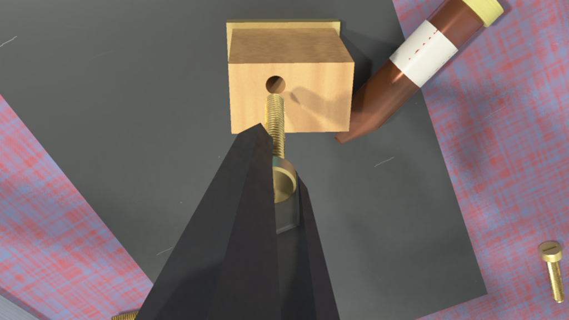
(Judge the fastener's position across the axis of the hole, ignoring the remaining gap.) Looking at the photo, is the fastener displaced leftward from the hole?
Yes
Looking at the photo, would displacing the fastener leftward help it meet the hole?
No
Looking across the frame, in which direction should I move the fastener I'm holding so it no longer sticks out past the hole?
To the right.
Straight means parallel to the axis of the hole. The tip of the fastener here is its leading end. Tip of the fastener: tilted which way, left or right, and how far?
4° to the right
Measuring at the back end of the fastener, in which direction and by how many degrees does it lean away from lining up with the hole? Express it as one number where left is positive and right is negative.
+4°
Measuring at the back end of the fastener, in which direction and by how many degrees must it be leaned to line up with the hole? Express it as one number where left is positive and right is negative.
-4°
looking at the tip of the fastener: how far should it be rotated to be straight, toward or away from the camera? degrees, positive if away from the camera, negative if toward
+7°
